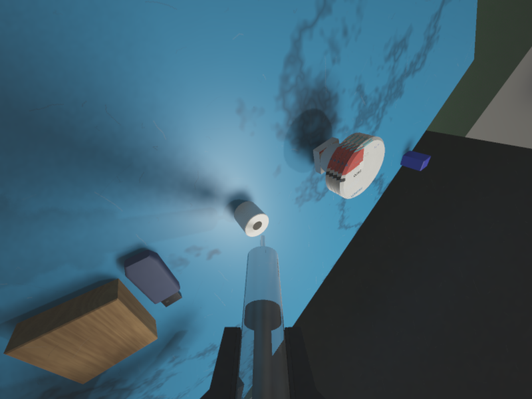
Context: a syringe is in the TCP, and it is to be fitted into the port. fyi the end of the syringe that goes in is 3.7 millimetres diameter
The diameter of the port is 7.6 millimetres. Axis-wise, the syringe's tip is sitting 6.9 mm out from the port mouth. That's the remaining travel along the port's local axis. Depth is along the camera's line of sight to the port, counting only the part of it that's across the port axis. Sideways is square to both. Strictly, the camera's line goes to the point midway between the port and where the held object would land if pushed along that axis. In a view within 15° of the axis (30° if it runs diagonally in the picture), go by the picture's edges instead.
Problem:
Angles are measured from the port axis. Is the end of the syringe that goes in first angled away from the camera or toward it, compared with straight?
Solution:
away
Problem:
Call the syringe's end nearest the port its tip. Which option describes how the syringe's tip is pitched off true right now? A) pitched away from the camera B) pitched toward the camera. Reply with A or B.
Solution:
A
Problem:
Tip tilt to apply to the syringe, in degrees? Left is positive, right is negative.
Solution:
+28°
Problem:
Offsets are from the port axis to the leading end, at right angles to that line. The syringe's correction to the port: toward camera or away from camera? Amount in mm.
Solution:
Toward camera, 4.4 mm.
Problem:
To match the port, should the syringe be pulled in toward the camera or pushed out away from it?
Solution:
Pulled in
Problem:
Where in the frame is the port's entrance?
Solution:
(257, 225)
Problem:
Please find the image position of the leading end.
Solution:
(262, 236)
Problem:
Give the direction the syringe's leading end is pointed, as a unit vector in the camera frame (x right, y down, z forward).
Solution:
[0.00, -0.54, 0.84]
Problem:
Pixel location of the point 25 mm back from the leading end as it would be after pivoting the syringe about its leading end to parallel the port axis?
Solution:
(284, 262)
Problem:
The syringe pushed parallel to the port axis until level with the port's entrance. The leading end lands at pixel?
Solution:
(257, 230)
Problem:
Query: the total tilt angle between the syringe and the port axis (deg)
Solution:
32
